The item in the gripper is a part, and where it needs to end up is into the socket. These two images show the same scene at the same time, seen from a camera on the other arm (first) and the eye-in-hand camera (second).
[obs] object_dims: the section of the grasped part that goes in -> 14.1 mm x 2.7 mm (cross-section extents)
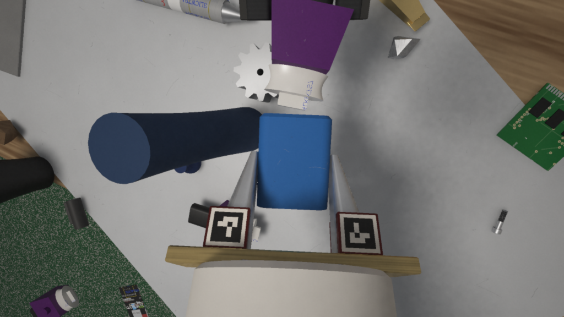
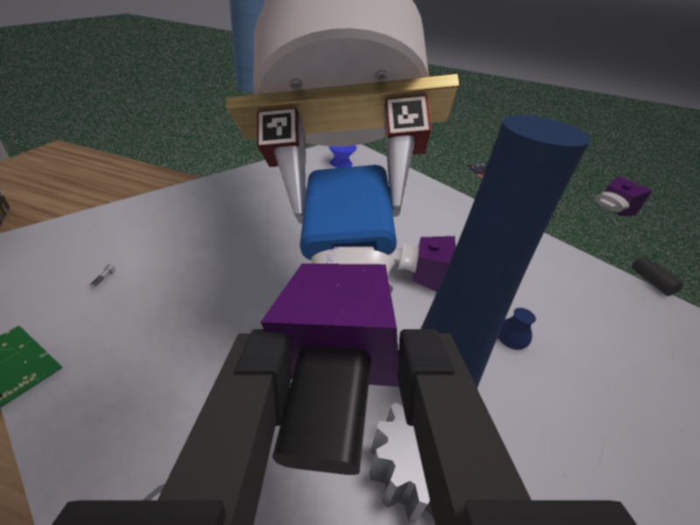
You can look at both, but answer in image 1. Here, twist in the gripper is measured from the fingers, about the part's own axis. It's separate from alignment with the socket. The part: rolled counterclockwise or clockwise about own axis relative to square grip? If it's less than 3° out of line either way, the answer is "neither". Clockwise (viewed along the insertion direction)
counterclockwise
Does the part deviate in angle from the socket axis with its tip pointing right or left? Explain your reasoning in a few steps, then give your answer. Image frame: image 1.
Tip at (291, 107)
30 mm back along its center line: (303, 44)
If it were straight, that would be at (294, 43)
The difference has a component of 9.1 px right
At about 2.11 px/mm, that's 9.1 / 2.11 = 4.3 mm
Its tail end leans asin(4.3 / 30) = 8° that way, so its tip points left
Answer: left
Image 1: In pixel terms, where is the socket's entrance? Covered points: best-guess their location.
(290, 114)
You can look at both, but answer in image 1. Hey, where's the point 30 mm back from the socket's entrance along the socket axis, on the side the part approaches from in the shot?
(293, 52)
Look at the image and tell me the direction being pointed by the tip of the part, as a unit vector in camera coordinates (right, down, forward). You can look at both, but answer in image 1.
[-0.19, 0.98, 0.07]
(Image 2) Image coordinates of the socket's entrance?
(354, 247)
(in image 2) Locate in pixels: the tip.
(354, 249)
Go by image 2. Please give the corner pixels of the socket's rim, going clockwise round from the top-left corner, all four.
(332, 244), (376, 240), (377, 250), (333, 253)
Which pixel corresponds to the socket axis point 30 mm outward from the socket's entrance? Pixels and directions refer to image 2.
(356, 313)
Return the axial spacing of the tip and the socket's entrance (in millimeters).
3.2
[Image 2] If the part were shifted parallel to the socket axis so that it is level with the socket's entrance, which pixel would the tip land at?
(354, 243)
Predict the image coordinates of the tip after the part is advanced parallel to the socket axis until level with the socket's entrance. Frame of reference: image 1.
(291, 114)
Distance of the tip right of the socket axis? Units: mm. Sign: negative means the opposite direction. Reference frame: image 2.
-0.2
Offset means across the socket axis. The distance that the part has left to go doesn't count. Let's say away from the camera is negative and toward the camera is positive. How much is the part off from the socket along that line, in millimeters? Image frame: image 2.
+1.7 mm
